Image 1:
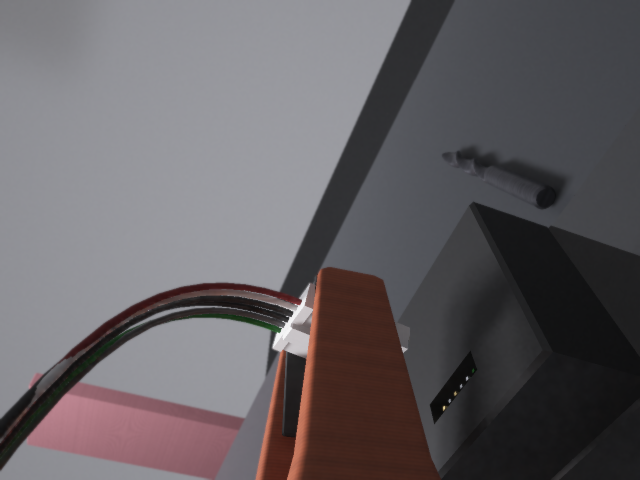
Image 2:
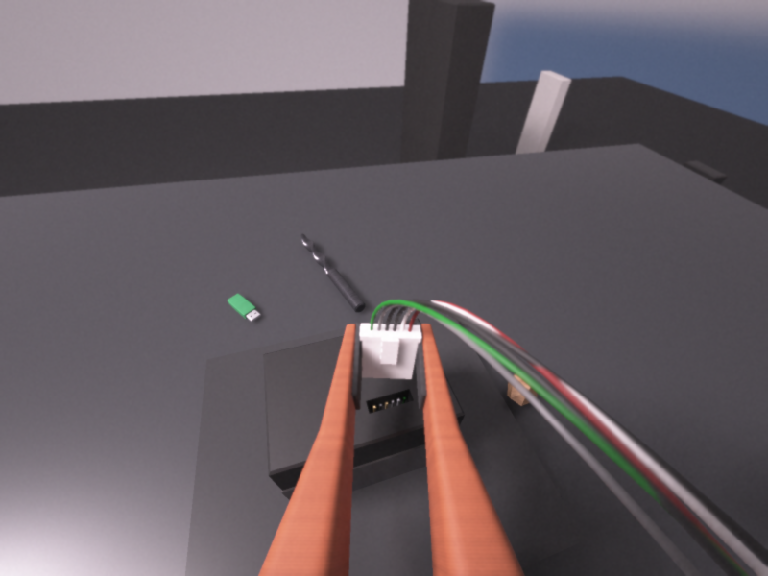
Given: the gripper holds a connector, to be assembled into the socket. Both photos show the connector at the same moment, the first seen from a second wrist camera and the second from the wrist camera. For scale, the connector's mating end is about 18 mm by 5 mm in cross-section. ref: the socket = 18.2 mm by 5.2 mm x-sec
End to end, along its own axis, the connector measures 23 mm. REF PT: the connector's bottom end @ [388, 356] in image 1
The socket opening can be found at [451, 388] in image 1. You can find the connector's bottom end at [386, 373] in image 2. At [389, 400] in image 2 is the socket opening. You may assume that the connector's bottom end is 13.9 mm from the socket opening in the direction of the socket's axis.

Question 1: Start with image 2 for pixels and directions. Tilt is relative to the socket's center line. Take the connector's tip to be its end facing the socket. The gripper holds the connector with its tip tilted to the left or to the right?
The tip is tilted to the left.
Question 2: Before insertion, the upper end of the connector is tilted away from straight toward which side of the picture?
Right
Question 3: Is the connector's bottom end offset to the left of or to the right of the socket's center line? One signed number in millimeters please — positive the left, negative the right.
1.8
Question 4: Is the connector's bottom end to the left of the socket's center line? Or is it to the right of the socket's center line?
Left
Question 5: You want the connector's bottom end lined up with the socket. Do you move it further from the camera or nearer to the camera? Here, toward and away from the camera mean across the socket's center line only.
Nearer
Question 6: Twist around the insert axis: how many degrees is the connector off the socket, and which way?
17°, clockwise
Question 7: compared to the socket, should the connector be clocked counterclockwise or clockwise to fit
counterclockwise
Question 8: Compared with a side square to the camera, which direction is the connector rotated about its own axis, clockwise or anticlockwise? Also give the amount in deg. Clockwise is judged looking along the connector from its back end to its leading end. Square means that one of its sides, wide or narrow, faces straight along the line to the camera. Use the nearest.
5° anticlockwise
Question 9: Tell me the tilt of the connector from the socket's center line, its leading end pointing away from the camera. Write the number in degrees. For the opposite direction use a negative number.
-7
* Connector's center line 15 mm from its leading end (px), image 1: [325, 331]
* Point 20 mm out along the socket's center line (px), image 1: [364, 366]
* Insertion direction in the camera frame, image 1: [0.94, 0.28, 0.21]
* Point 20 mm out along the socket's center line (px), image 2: [391, 375]
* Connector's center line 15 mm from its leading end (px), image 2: [389, 346]
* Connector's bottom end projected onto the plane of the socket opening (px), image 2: [385, 390]
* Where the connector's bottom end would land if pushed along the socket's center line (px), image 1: [446, 371]
